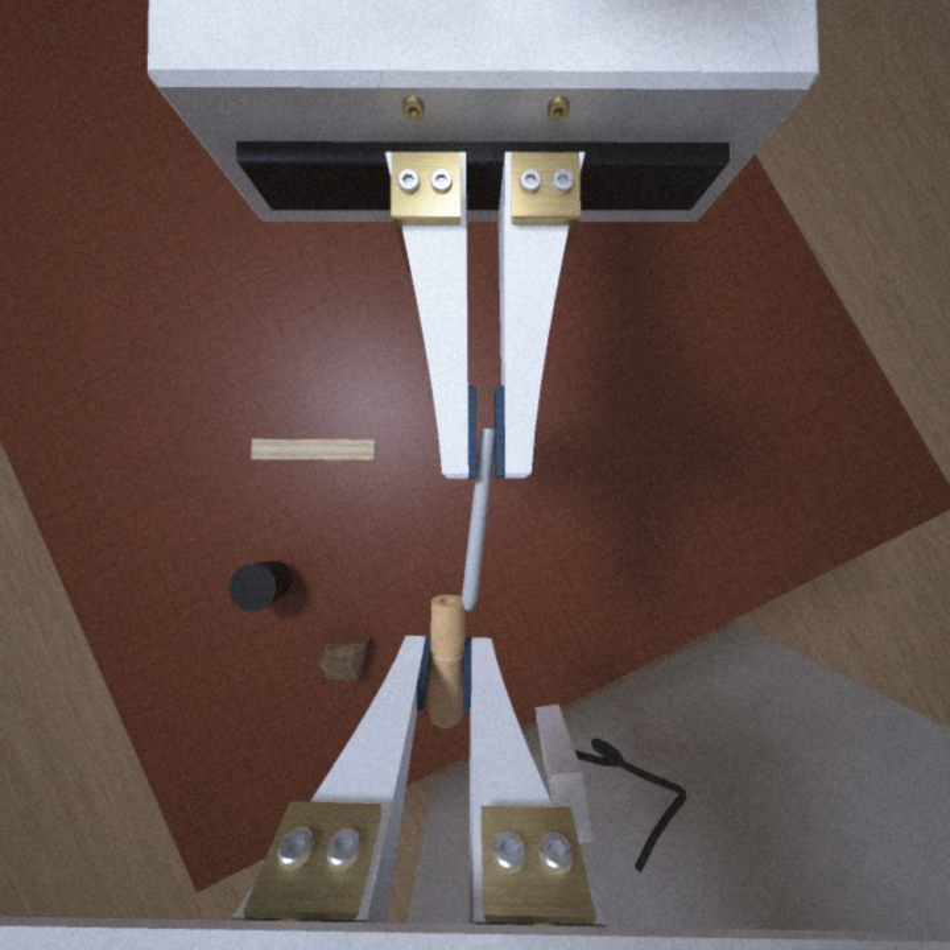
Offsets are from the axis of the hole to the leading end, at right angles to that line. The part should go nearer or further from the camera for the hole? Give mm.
Further, 22.9 mm.

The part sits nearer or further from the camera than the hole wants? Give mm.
Nearer, 22.9 mm.

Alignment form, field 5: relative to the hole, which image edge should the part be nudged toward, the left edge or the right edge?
Left edge

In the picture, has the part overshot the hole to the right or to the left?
It has overshot to the right.

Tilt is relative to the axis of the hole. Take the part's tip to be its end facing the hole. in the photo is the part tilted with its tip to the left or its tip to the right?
left

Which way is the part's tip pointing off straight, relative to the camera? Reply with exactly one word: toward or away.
toward

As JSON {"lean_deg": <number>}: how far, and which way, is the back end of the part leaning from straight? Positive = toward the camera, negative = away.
{"lean_deg": -4.8}
